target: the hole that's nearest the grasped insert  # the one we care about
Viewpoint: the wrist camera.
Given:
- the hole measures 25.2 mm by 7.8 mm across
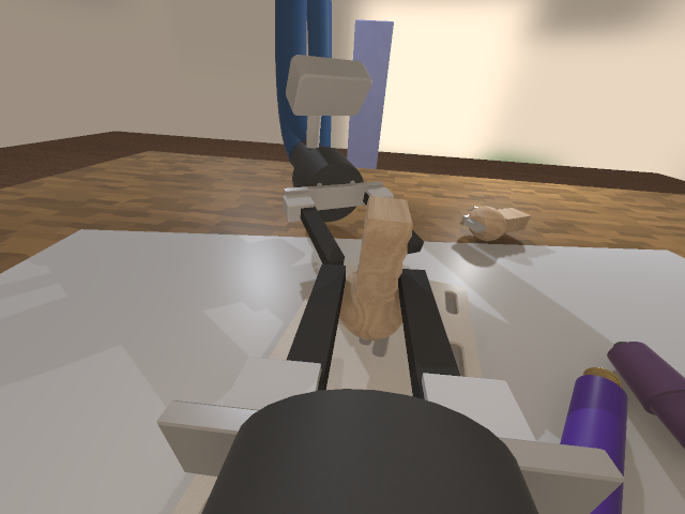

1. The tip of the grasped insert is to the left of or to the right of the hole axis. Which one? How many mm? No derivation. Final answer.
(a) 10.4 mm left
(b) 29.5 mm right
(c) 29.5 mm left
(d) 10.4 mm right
a
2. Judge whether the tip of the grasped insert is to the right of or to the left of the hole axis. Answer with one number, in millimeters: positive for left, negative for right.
10.4
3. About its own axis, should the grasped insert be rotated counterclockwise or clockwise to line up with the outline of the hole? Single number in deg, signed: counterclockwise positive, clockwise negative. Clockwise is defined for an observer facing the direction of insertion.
-10
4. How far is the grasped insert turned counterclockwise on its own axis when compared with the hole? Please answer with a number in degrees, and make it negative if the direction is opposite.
10
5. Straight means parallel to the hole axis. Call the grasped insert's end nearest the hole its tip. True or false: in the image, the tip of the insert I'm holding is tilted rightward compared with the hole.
False
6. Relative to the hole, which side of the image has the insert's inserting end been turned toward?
Left
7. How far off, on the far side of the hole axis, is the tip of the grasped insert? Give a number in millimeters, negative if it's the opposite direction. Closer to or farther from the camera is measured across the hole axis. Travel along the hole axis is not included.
-5.2
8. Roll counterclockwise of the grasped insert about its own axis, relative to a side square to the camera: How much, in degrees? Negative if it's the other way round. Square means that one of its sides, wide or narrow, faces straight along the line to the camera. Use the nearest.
6
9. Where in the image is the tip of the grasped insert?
[365, 328]
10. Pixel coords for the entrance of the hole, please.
[381, 339]
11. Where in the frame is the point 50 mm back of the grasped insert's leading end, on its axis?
[378, 261]
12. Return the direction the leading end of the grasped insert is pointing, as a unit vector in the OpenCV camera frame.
[-0.08, 0.82, 0.56]
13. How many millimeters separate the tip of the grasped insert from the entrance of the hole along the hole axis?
11.9 mm
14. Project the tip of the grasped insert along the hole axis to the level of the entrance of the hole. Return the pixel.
[363, 342]
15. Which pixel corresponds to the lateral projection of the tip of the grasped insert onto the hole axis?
[383, 326]
